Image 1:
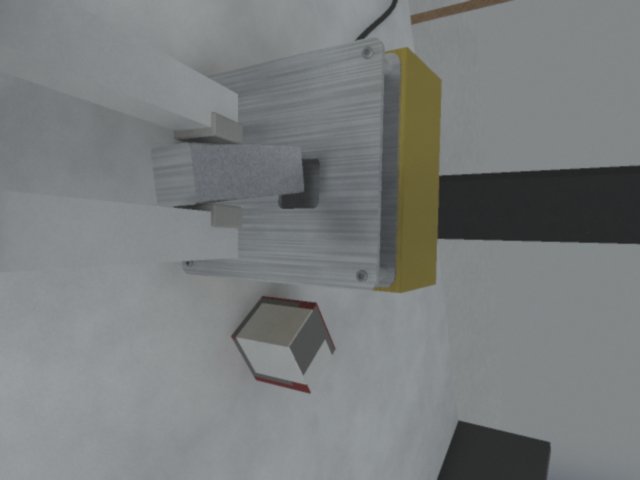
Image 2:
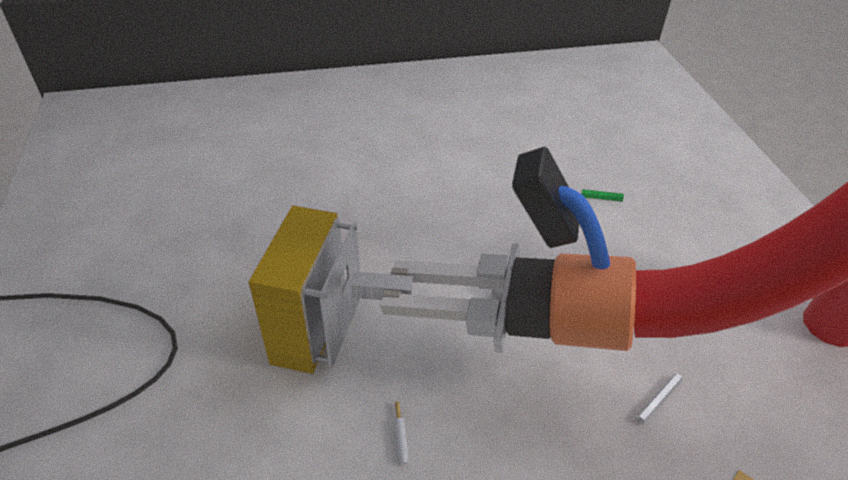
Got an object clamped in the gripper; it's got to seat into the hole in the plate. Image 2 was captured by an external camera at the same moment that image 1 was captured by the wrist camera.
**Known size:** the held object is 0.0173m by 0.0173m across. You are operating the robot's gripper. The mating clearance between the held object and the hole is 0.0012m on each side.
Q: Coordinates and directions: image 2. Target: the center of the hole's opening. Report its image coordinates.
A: (345, 278)
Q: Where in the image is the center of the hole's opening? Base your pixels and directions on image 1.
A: (298, 183)
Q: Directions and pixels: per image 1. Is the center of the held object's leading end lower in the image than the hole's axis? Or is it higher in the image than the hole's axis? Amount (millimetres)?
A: higher, 3.8 mm
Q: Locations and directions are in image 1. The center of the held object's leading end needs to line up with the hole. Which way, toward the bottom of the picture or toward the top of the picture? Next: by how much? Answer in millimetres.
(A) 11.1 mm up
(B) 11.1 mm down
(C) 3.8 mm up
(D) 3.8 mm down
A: D
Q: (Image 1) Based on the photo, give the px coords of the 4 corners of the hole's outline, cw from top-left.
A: (279, 160), (319, 157), (318, 208), (278, 208)
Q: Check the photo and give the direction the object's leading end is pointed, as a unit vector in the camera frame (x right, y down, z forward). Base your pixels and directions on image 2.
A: [-1.00, -0.08, 0.03]
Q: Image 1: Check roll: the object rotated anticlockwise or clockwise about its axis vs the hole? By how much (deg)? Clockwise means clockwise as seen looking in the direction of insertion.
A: anticlockwise, 2°
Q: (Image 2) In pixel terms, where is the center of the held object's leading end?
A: (352, 284)
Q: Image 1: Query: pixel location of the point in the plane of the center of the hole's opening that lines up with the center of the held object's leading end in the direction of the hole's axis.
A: (295, 173)
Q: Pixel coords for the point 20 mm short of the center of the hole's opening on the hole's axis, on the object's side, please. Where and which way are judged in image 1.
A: (266, 177)
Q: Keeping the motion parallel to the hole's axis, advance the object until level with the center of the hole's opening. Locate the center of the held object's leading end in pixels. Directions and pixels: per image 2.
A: (343, 282)
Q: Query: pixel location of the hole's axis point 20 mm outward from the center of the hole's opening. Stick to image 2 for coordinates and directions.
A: (366, 282)
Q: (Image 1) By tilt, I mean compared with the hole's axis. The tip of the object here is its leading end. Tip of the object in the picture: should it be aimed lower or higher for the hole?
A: lower
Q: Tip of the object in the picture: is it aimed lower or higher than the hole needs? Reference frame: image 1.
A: higher
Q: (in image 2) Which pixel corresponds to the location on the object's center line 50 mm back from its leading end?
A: (408, 289)
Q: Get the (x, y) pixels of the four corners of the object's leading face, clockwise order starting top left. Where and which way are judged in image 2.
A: (353, 270), (354, 283), (351, 298), (350, 285)
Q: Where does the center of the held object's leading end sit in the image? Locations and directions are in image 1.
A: (284, 170)
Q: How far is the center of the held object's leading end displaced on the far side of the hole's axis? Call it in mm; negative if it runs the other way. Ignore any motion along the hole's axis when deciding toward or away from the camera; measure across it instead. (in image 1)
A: +2.1
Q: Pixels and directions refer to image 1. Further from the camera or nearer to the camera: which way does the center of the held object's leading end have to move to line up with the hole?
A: nearer
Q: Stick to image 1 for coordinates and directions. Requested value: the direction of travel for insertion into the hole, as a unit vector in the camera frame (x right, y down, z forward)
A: [0.54, 0.00, 0.84]
